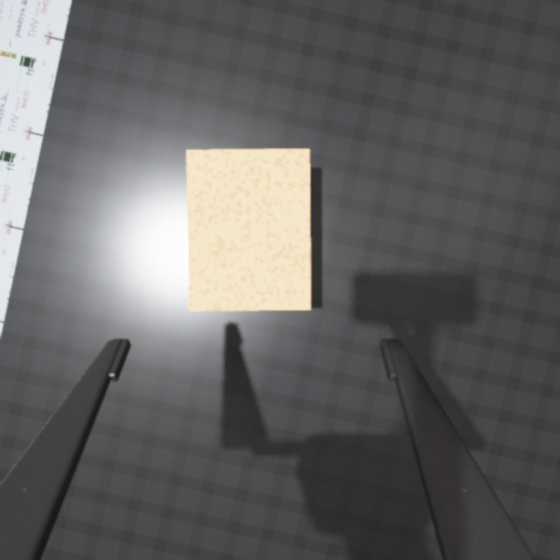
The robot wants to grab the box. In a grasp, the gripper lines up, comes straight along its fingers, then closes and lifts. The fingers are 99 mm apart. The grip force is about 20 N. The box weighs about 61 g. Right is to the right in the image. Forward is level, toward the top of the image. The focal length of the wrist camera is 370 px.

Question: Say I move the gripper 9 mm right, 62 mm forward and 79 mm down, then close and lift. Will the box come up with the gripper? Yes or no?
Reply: No

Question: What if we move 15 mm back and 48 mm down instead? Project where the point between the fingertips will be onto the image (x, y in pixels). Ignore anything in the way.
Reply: [261, 352]

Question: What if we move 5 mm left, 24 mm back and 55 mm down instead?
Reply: [253, 365]

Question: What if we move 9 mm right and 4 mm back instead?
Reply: [276, 351]

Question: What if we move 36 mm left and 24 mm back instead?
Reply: [165, 401]

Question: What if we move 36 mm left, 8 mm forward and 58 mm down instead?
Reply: [196, 306]

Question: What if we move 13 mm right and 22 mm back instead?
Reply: [286, 396]

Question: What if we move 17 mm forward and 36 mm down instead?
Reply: [260, 294]
